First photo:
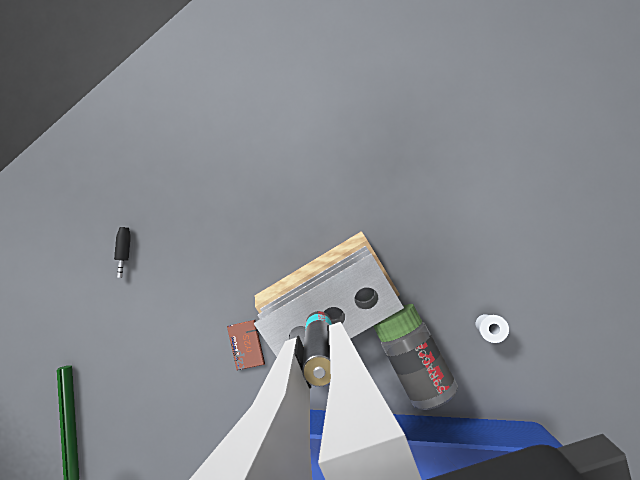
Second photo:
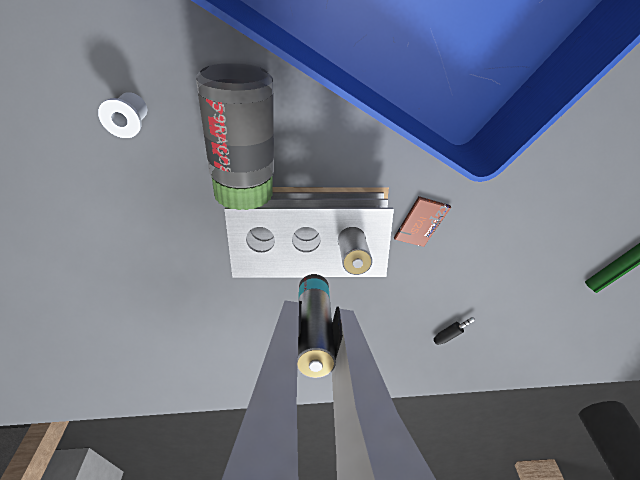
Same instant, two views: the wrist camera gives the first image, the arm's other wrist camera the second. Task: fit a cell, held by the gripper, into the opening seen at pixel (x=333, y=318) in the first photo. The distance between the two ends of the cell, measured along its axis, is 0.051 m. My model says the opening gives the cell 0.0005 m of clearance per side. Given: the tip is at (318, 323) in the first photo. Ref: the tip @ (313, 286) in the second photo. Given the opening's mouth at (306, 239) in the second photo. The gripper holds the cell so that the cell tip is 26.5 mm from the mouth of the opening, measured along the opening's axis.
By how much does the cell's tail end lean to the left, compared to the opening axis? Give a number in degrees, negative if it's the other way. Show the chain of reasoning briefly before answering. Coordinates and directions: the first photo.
Tip at (318, 323)
50 mm back along its center line: (319, 371)
If it were straight, that would be at (319, 371)
The difference has a component of 0.0 px to the left
At about 2.41 px/mm, that's 0.0 / 2.41 = 0.0 mm
Its tail end leans asin(0.0 / 50) = 0° that way
Answer: 0

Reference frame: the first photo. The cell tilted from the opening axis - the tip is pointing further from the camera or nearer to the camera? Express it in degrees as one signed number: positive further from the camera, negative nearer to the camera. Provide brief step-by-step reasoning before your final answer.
If it were straight, the cell would be seen about 23° from end-on
It's seen about 23° from end-on
Its tail end leans 23 - 23 = 0°
Answer: 0

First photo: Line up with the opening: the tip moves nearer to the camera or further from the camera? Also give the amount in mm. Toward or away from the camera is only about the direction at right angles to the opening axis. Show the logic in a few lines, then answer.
The first photo: tip at (318, 323), opening at (333, 318)
The second photo: tip at (313, 286), opening at (306, 239)
Let g be the gap along the axis, d the offset away from the first photo's camera, and s the offset to the right in the first photo
s ≈ -8.9 mm
In the first photo it looks 1.6 mm out along the axis: 0.39 g + 0.92 d + 0.05 s = 1.6
In the second photo it looks 22.2 mm out along the axis: 0.43 g - 0.8 d - 0.41 s = 22.2
Solving: g = 26.4 mm, d = -9.0 mm
Answer: further, 9.0 mm
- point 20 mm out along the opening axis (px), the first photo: (335, 331)
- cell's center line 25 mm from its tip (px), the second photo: (314, 319)
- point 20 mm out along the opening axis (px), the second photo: (306, 257)
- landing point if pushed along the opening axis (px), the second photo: (313, 259)
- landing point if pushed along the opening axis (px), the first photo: (318, 305)
